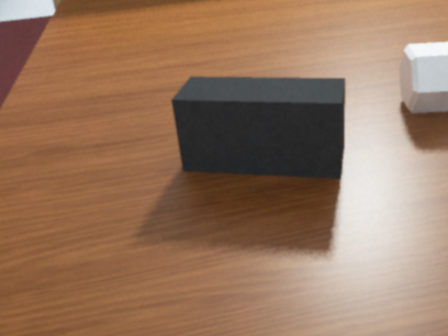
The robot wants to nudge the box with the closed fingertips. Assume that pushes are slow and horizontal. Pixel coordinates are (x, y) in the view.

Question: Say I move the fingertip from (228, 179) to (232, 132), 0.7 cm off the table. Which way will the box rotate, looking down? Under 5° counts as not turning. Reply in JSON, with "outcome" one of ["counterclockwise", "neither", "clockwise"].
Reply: {"outcome": "clockwise"}
